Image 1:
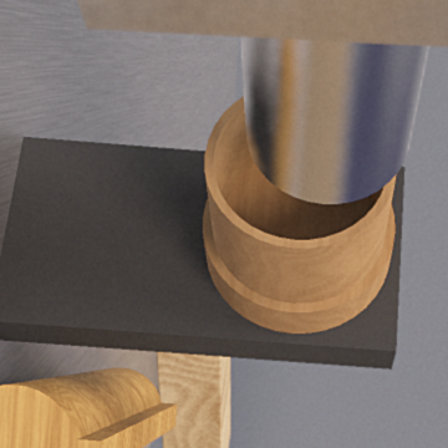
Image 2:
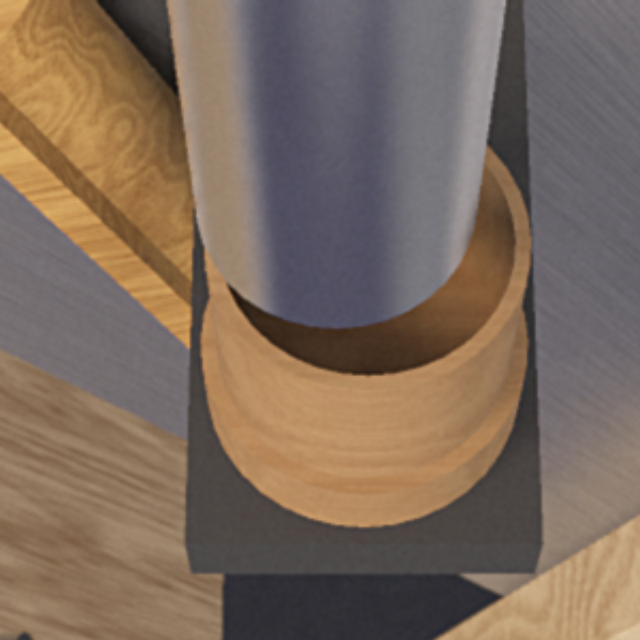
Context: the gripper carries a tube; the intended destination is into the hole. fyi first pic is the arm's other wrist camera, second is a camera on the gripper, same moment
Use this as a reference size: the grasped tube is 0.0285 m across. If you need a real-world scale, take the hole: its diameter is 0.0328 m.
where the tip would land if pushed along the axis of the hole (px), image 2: x=336, y=279
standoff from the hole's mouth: 17 mm
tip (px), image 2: x=336, y=201
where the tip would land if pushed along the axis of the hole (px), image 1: x=325, y=179
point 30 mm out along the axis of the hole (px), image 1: x=303, y=68
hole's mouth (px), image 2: x=367, y=240
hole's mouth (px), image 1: x=301, y=161
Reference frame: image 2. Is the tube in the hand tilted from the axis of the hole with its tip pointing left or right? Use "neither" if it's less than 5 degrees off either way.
neither
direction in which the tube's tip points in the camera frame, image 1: [-0.05, 0.37, 0.93]
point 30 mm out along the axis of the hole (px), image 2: x=372, y=88
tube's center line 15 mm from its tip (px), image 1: x=332, y=81
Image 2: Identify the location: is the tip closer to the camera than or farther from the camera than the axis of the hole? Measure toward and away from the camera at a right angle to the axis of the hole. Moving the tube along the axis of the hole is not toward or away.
closer
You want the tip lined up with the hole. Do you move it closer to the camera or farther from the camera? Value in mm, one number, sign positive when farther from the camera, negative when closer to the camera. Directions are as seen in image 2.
5
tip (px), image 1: x=328, y=131
